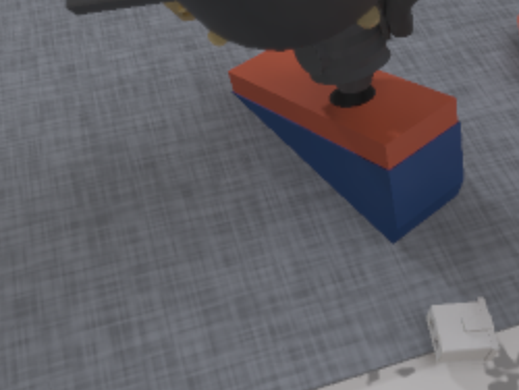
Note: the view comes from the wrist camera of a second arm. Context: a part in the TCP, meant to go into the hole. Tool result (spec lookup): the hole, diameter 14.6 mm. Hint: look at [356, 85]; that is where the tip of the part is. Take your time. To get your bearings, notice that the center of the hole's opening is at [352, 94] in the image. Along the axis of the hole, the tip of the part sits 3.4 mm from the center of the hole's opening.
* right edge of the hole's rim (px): [373, 90]
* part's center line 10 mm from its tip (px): [348, 58]

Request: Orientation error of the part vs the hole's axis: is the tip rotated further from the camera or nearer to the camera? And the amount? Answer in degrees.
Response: nearer, 3°
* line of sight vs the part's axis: 64°
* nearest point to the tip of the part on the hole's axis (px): [350, 86]

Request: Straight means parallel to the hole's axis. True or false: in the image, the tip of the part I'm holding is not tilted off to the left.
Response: True

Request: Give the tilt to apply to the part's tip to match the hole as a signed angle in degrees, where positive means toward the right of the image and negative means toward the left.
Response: -6°
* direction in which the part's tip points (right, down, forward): [0.30, 0.79, 0.53]
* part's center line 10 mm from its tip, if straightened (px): [351, 58]

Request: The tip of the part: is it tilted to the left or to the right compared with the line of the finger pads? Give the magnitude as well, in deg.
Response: right, 6°
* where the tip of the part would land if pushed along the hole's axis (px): [357, 94]
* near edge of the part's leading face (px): [357, 92]
